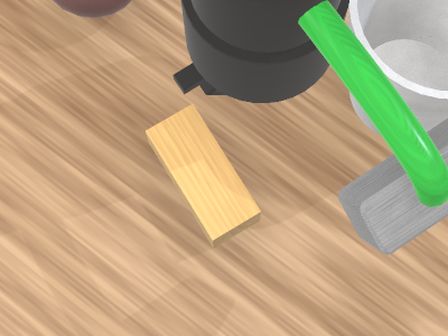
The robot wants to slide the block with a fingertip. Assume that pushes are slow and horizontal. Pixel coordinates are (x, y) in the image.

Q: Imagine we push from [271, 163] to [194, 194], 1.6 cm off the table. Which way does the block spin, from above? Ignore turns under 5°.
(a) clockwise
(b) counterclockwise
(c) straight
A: a
